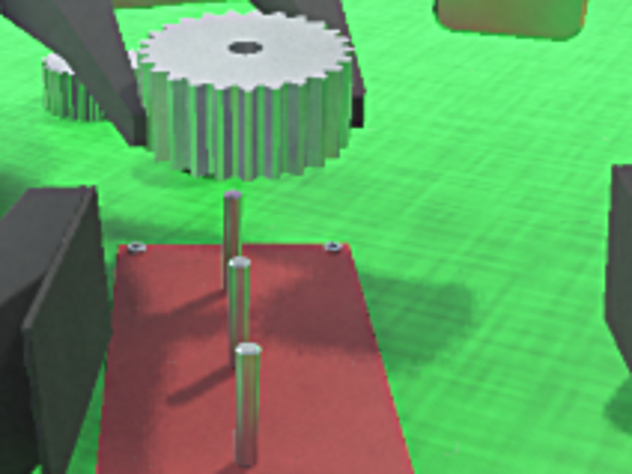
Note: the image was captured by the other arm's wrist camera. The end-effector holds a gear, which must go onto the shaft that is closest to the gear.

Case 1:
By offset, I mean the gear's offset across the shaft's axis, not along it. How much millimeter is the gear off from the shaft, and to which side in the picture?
1 mm to the left

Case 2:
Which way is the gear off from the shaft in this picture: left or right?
left

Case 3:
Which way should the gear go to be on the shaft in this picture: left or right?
right

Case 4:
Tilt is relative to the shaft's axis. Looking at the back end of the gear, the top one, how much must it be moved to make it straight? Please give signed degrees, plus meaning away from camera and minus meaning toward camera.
+5°

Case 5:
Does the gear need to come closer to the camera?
Yes.

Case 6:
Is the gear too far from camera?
Yes
